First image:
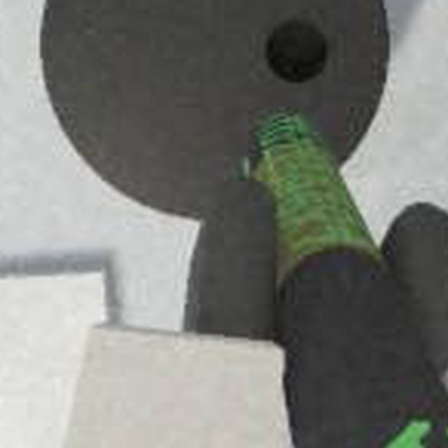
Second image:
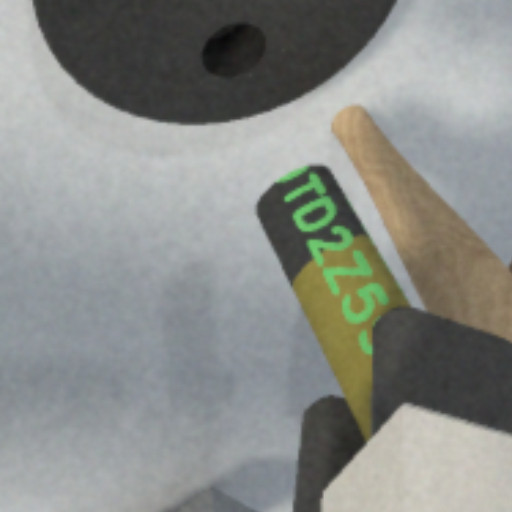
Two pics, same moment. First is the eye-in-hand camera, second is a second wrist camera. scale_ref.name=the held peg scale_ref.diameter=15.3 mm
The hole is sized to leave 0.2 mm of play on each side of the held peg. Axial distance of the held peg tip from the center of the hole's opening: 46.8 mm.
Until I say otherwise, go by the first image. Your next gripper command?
Tilt the held peg's tail end 9° to the left and 7° away from the viewer, pivoting on its leading end. Shift the held peg 3.8 mm toward the viewer. Then slide it straight in.
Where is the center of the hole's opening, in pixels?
(296, 51)
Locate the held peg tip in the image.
(285, 156)
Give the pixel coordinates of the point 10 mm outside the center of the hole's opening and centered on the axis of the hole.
(295, 65)
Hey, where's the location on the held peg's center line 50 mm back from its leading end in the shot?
(336, 314)
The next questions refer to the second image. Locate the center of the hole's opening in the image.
(234, 50)
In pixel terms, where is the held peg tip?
(294, 192)
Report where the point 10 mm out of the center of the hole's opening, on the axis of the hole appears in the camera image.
(248, 75)
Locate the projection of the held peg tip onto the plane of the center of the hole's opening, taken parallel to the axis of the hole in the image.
(219, 50)
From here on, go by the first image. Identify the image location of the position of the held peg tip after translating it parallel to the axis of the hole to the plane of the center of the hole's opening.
(295, 66)
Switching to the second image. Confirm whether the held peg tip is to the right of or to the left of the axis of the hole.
left
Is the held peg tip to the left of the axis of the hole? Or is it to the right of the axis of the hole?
left
